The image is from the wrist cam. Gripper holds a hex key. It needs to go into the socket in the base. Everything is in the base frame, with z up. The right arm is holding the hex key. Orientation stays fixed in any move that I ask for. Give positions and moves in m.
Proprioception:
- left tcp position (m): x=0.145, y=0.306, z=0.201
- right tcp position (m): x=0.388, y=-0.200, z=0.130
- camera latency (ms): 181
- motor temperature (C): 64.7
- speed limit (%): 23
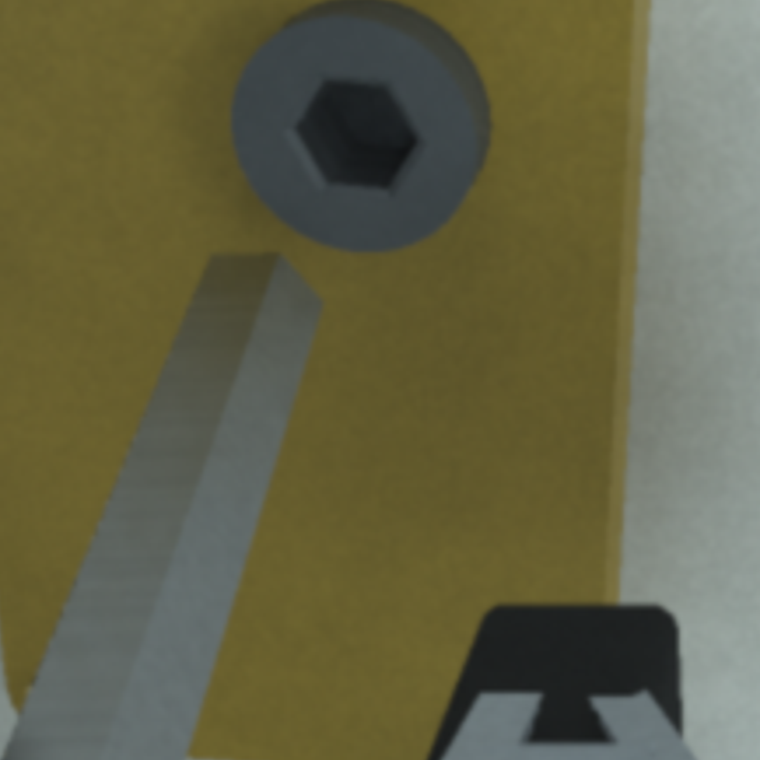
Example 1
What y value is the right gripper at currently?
-0.200
